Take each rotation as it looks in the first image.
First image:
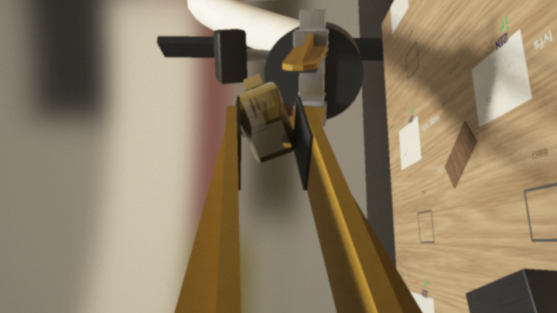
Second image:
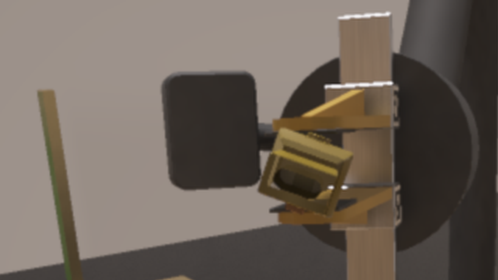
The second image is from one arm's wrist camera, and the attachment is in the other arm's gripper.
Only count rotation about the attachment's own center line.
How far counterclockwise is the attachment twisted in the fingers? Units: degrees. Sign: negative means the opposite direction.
21.7
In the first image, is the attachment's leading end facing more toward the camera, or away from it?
away
